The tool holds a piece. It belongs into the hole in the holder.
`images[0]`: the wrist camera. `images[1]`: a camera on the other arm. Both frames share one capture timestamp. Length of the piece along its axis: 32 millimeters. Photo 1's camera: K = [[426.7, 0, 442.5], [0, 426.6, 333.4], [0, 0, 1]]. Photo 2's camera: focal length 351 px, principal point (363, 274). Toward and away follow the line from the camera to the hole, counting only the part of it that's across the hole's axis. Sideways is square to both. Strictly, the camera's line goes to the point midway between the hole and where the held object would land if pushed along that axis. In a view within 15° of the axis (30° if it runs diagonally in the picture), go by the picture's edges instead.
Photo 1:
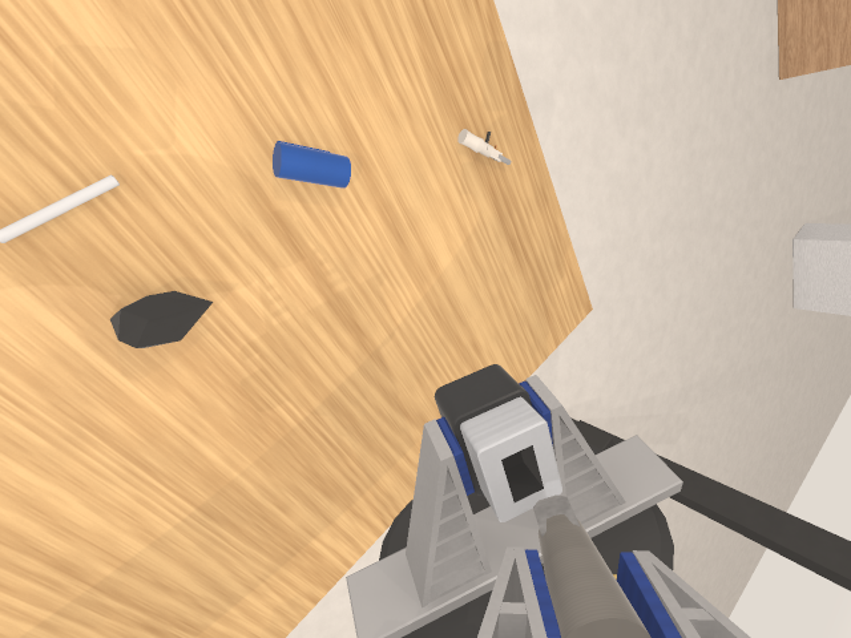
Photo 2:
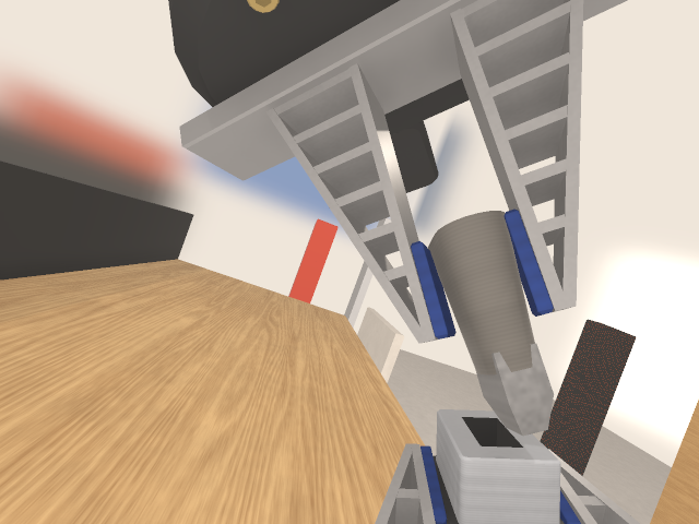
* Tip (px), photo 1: (552, 511)
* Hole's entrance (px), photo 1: (523, 474)
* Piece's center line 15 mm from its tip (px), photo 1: (574, 570)
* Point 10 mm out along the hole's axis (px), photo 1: (549, 511)
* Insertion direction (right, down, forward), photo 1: [-0.29, -0.33, 0.90]
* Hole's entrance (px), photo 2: (489, 430)
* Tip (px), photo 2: (525, 428)
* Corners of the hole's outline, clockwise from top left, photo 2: (461, 416), (497, 418), (523, 447), (480, 446)
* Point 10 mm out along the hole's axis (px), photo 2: (490, 372)
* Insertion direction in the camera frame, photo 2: [-0.03, 1.00, -0.01]
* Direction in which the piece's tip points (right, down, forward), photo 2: [0.22, 0.95, -0.23]
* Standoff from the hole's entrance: 3.9 mm
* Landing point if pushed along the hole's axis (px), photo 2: (525, 454)
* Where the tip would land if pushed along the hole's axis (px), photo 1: (542, 497)
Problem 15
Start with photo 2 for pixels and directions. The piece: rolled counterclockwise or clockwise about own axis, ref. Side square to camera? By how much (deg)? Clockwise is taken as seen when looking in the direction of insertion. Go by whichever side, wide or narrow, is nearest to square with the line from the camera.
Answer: 20 degrees counterclockwise
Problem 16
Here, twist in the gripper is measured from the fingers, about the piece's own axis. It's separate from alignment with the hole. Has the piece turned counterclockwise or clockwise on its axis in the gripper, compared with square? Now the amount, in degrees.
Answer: 21 degrees counterclockwise
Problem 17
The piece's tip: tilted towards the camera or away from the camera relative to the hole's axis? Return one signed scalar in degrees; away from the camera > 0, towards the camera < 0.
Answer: -7
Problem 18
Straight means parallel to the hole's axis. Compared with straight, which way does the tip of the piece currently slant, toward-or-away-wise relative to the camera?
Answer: Toward the camera
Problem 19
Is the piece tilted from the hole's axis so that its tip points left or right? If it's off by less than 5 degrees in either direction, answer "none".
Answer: Right
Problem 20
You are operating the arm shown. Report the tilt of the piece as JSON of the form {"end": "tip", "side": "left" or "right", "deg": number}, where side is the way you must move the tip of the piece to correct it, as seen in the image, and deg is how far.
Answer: {"end": "tip", "side": "left", "deg": 18}
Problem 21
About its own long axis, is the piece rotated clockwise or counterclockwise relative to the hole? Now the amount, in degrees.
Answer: 2 degrees counterclockwise
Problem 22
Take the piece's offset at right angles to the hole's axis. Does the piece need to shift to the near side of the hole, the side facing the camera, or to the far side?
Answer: far
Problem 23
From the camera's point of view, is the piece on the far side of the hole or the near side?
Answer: The near side
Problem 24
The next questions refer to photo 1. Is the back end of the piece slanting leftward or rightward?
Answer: It slants leftward.
